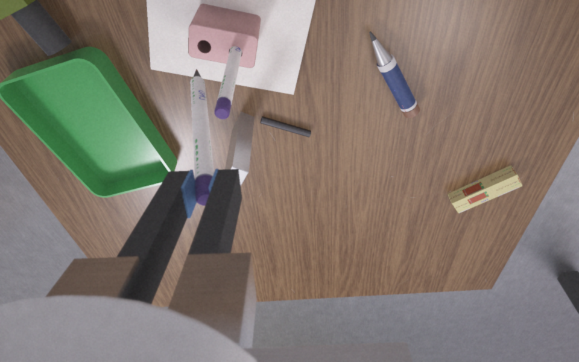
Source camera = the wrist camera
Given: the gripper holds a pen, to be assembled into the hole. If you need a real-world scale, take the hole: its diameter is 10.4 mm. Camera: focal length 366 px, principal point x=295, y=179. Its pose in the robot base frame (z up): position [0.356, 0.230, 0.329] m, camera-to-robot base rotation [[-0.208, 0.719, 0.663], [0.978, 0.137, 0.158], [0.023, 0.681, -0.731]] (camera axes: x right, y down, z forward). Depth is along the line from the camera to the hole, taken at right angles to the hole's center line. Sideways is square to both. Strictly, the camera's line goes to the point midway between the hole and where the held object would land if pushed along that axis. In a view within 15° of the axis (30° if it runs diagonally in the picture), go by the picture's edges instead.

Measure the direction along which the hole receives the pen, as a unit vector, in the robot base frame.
[0.00, 0.00, -1.00]
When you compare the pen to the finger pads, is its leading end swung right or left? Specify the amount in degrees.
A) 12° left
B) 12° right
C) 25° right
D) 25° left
A
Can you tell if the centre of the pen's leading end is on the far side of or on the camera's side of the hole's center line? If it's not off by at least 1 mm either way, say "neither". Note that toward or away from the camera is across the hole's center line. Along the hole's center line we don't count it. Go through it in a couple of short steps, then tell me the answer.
Leading end at x=196, y=69, hole at x=204, y=46
Gap along the axis ≈ 36.0 mm
Pushed straight in, it lands at x=204, y=47
Its miss has a component of 0.5 px away from the camera
Scale that way ≈ 1.22 px/mm
Offset = 0.5 / 1.22 = 0.4 mm
Answer: neither
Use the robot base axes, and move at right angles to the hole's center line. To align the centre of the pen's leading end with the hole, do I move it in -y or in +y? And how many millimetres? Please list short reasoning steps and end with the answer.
Move right ≈ -0.7 mm, along [0.28, 0.96, 0.00]
Move away from the camera ≈ -0.4 mm, along [0.96, -0.28, 0.00]
y: -0.7 × 0.96 + -0.4 × -0.28 = -0.6 mm
Answer: 0.6 mm -y
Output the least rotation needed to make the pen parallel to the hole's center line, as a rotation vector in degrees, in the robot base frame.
[12, 2, 0]
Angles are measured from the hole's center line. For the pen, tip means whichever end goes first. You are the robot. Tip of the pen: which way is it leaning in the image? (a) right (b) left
b
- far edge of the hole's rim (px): x=202, y=52
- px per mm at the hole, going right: 1.4
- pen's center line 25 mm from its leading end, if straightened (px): x=189, y=87
